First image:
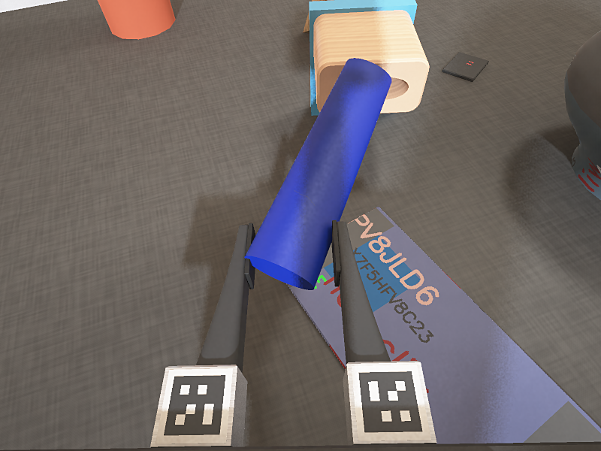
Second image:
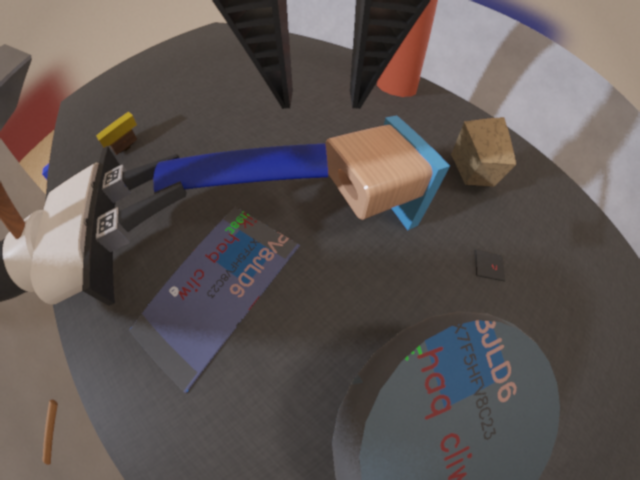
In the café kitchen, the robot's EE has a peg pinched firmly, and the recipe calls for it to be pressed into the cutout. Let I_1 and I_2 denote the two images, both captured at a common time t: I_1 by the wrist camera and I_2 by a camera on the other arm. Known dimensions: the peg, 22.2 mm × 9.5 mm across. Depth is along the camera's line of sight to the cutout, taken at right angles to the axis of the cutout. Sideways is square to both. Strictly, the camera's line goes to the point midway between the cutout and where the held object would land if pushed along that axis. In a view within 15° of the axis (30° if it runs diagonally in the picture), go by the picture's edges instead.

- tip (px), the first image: (369, 72)
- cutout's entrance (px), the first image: (382, 89)
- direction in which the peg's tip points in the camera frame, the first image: [0.35, -0.77, 0.53]
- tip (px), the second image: (326, 159)
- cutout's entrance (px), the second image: (347, 184)
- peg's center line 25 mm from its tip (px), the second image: (282, 162)
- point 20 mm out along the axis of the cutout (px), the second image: (317, 194)
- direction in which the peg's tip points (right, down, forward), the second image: [1.00, -0.06, 0.05]
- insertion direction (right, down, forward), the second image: [0.90, -0.36, 0.23]
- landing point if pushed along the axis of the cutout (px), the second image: (342, 155)
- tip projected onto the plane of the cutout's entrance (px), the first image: (366, 59)
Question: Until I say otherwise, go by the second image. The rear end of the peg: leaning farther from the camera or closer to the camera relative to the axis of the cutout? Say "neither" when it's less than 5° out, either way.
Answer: farther
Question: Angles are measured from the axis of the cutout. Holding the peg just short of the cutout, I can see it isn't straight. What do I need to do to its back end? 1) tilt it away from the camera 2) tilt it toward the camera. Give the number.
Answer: 2
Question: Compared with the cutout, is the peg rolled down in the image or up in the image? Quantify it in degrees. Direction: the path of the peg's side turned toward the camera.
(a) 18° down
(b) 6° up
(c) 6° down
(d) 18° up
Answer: a
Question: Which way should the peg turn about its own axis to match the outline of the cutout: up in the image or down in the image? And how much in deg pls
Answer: 18° up
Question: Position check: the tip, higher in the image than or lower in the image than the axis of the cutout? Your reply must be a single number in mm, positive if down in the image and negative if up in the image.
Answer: -17.7
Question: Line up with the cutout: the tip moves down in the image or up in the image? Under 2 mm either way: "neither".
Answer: down
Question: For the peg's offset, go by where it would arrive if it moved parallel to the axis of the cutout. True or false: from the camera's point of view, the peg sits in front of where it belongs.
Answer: True
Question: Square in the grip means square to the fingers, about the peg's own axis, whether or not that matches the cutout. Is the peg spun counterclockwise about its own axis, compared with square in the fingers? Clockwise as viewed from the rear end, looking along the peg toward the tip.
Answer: no
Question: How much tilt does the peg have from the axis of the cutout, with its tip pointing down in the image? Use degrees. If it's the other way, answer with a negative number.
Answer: 15
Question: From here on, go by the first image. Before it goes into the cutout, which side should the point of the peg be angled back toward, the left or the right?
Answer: It should be angled back toward the left.
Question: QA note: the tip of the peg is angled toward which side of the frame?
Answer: Right
